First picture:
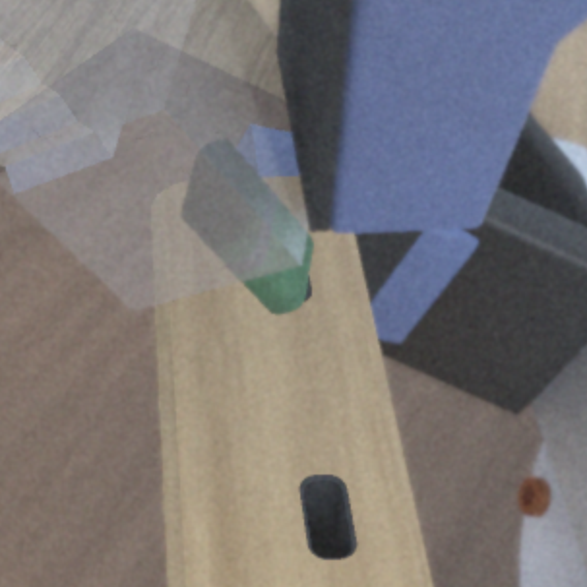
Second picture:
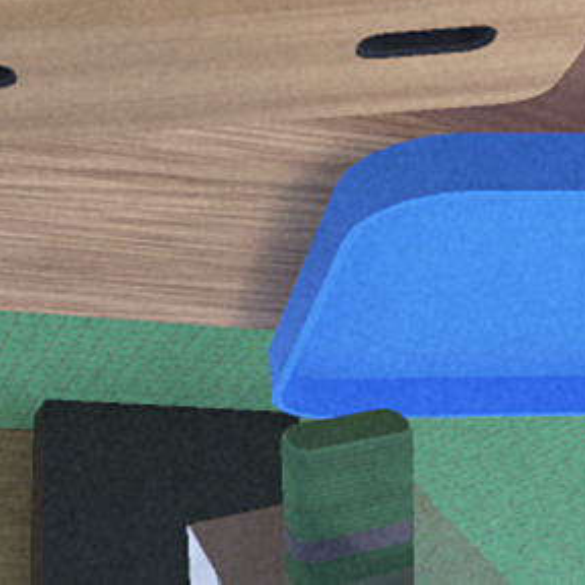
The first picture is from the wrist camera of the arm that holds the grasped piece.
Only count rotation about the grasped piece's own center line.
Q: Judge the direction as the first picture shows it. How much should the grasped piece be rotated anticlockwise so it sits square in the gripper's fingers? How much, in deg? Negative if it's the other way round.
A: +17

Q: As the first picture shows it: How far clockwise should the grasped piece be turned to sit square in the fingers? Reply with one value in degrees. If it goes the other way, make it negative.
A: -17

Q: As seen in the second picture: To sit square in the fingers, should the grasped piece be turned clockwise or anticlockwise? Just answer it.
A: Clockwise

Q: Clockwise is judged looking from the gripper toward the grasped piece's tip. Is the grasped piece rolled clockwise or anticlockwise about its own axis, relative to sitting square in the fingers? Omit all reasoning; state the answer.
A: Clockwise

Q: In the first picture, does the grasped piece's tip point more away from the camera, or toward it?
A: Away
